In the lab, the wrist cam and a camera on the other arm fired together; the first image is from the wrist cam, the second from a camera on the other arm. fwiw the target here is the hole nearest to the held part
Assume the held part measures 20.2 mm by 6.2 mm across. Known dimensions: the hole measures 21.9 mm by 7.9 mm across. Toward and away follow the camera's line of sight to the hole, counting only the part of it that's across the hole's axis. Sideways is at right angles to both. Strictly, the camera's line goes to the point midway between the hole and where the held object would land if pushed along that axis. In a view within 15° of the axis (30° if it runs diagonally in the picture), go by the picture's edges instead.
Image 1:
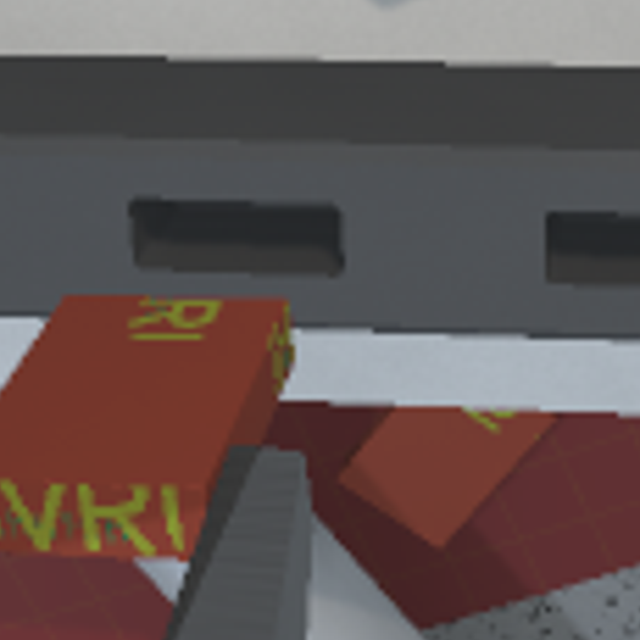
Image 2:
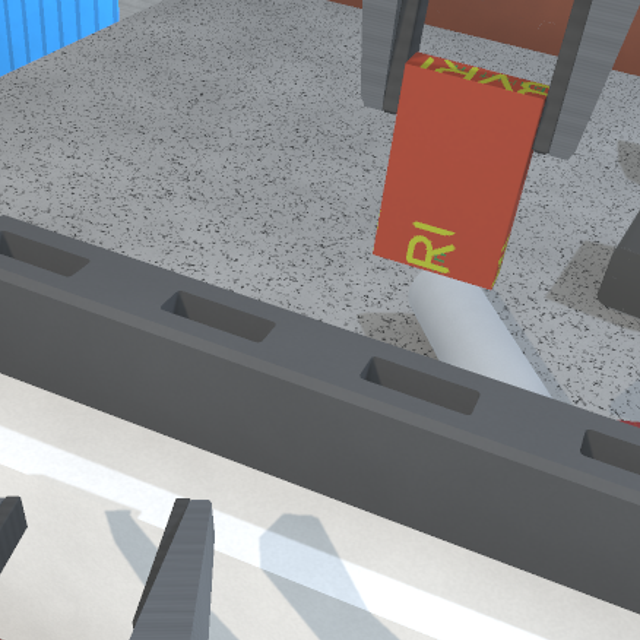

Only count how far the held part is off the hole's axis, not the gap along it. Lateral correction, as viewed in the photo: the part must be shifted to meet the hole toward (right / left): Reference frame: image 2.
Right
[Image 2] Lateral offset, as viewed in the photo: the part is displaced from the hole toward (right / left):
Left
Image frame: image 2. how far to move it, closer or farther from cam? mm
farther, 3.4 mm
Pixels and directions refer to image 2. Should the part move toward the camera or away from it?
away
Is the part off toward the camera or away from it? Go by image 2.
toward
